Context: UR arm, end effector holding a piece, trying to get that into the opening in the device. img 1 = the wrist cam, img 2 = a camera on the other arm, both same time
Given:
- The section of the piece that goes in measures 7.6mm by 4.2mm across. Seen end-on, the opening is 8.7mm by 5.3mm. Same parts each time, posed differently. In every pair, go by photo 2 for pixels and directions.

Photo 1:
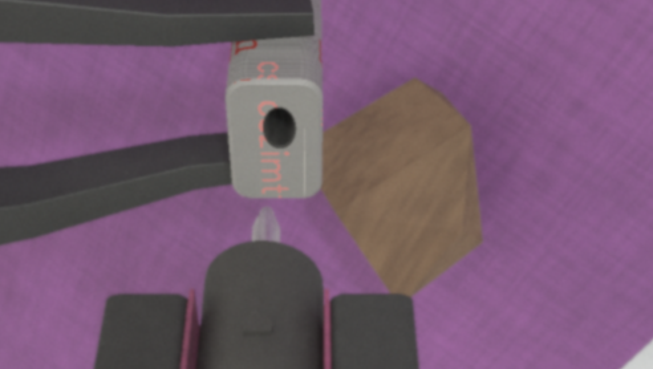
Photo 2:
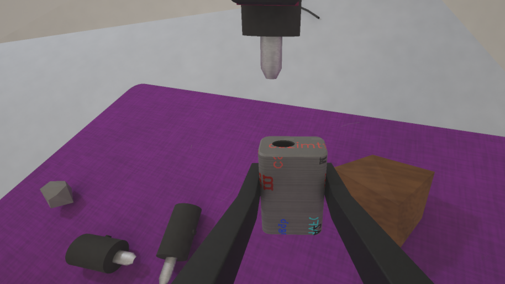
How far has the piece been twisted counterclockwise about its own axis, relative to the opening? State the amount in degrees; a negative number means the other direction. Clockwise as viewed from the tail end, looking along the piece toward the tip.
0
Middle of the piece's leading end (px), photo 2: (271, 78)
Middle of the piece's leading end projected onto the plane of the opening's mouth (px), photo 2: (273, 145)

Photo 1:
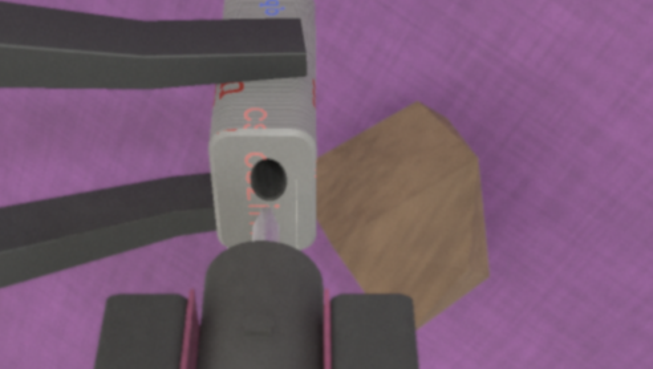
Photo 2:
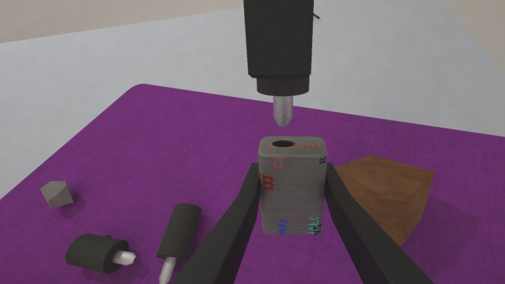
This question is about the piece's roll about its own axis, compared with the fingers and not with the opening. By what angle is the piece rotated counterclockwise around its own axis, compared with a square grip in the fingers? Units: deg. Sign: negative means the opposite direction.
0
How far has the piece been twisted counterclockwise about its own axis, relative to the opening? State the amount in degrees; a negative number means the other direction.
0
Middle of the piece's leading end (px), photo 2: (283, 125)
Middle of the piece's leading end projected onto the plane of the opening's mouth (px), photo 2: (283, 143)

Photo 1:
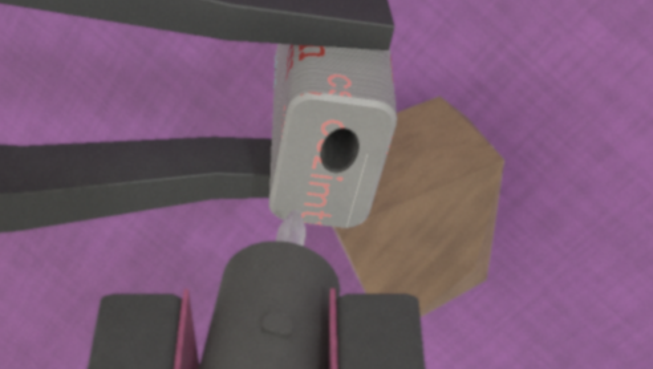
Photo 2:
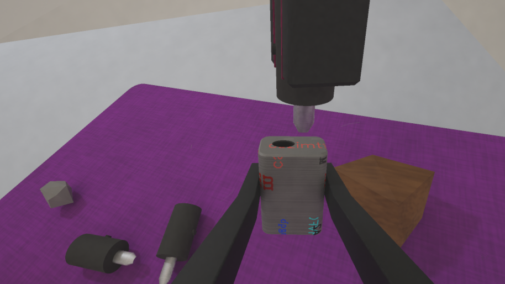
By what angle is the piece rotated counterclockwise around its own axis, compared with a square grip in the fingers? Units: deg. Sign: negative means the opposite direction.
-12
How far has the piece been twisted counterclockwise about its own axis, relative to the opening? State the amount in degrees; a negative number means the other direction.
-2
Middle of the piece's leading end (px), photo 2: (303, 131)
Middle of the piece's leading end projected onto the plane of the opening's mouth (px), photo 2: (302, 150)

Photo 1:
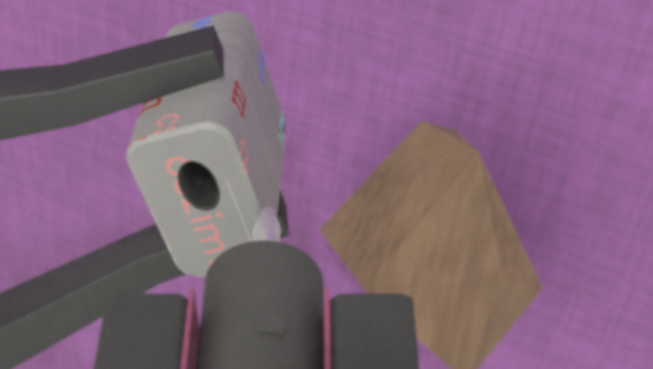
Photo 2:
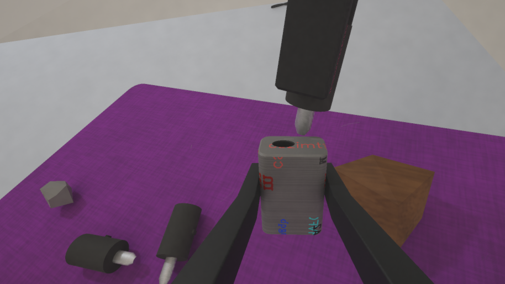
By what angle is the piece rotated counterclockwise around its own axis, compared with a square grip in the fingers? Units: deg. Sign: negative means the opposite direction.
-9
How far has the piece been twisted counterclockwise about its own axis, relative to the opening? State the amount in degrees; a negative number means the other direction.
-25
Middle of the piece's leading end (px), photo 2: (300, 133)
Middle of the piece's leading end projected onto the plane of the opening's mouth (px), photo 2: (300, 134)

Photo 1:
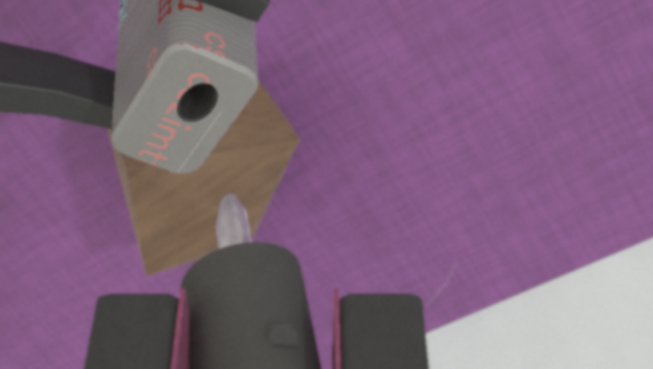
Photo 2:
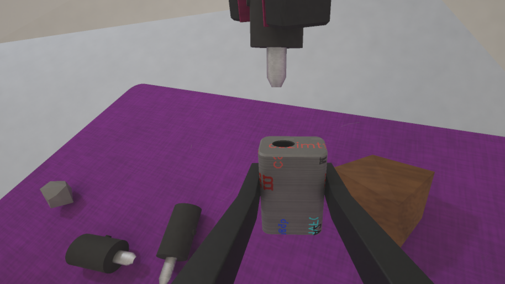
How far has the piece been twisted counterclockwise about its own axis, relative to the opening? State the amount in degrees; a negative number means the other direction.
11
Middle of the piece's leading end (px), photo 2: (276, 87)
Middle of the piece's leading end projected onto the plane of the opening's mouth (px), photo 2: (277, 139)

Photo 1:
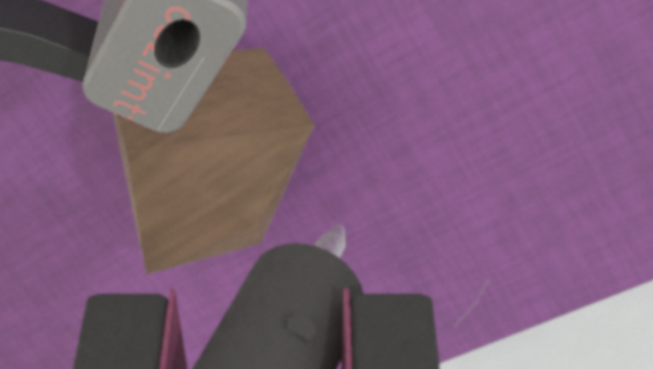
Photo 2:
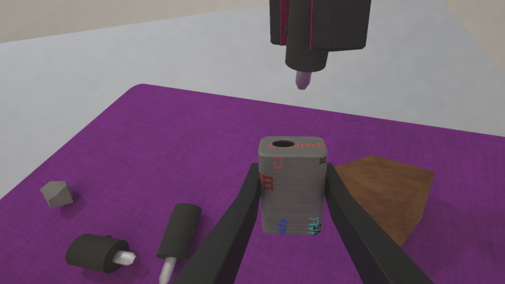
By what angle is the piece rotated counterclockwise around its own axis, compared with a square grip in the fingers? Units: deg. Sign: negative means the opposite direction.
-28
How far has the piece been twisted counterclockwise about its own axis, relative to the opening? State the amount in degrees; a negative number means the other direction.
4
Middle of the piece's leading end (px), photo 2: (301, 88)
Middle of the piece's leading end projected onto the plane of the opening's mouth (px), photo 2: (301, 115)
